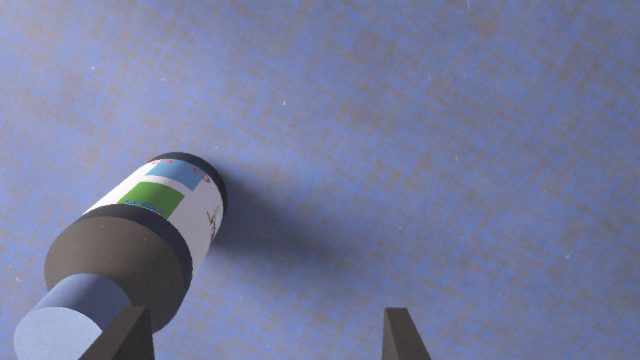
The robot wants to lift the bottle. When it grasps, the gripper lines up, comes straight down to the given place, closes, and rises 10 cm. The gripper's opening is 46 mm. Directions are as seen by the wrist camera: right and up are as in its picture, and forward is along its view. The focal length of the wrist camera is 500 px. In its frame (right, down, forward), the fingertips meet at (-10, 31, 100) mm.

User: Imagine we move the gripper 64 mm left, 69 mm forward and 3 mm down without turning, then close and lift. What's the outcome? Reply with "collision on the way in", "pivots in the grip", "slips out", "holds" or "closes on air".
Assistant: holds

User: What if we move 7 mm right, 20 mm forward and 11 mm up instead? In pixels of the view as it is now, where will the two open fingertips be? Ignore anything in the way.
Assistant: (207, 264) and (399, 265)

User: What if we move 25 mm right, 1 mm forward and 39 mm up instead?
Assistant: (277, 142) and (505, 143)

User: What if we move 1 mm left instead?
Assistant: (147, 335) and (377, 336)

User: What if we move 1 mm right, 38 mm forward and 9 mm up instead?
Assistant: (201, 261) and (368, 262)

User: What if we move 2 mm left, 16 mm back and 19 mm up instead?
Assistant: (106, 253) and (380, 255)
